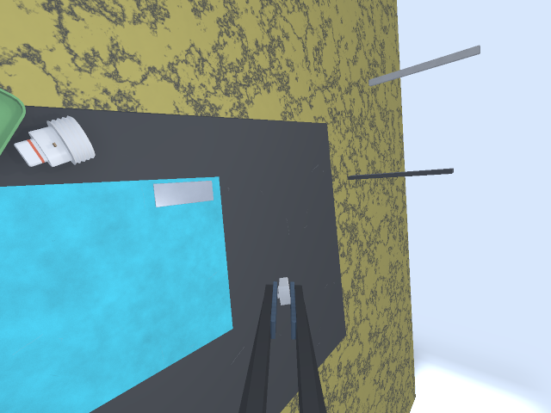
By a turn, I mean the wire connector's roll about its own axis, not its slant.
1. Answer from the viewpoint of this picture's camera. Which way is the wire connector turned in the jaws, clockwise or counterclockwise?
counterclockwise

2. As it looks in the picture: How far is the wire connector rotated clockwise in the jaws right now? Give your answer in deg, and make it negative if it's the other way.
-9

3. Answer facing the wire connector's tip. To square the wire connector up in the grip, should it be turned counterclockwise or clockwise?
counterclockwise
